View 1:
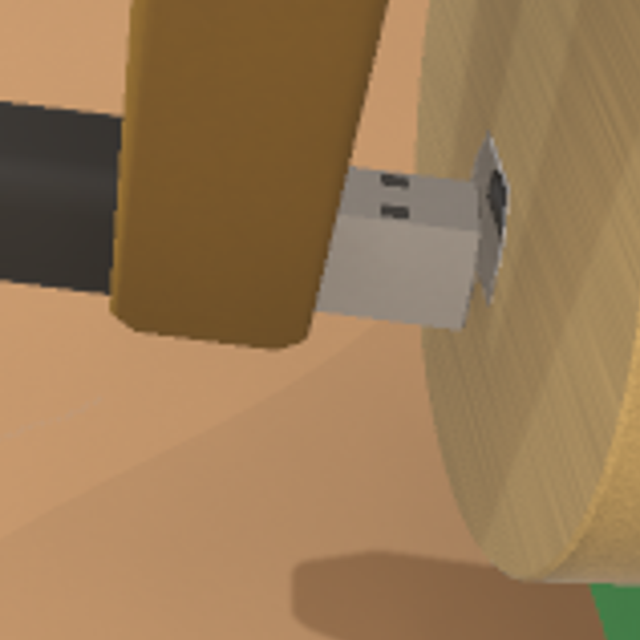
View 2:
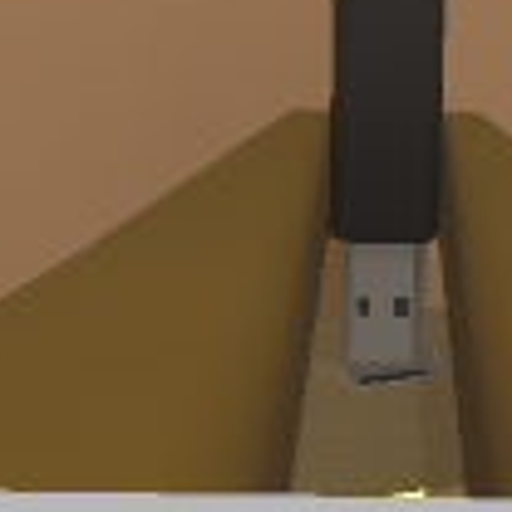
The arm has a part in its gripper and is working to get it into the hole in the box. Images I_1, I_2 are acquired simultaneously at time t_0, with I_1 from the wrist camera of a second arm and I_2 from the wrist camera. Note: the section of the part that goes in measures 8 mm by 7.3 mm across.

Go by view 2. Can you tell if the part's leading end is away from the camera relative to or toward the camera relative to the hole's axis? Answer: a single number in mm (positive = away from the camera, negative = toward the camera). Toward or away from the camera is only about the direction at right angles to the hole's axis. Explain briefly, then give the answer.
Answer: View 2: tip at [380, 354], hole at [391, 368]
View 1: tip at [471, 251], hole at [487, 211]
Let g be the gap along the axis, d the offset away from view 2's camera, and s the offset to the right in view 2
s ≈ -0.8 mm
In view 2 it looks 1.5 mm out along the axis: 0.95 g + 0.3 d = 1.5
In view 1 it looks 2.6 mm across the axis (down is positive): 0.83 d - 0.56 s = 2.6
Solving: g = 0.8 mm, d = 2.6 mm
Final answer: +2.6
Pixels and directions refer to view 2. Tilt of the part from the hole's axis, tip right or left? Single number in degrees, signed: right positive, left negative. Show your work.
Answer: Tip at [380, 354]
30 mm back along its center line: [388, 44]
If it were straight, that would be at [338, 47]
The difference has a component of 49.5 px right
At about 10.72 px/mm, that's 49.5 / 10.72 = 4.6 mm
Its rear end leans asin(4.6 / 30) = 9° that way, so its tip points left
Final answer: -9
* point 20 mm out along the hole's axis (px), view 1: [187, 201]
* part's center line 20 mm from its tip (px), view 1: [173, 212]
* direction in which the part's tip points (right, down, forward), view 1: [0.99, 0.12, -0.09]
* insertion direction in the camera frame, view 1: [1.00, 0.04, 0.03]
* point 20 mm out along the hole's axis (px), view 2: [363, 162]
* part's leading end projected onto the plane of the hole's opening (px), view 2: [381, 361]
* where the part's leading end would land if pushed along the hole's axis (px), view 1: [482, 251]
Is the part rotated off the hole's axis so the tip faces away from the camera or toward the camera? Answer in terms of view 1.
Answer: toward
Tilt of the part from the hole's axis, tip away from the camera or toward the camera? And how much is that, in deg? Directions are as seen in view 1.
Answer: 7° toward
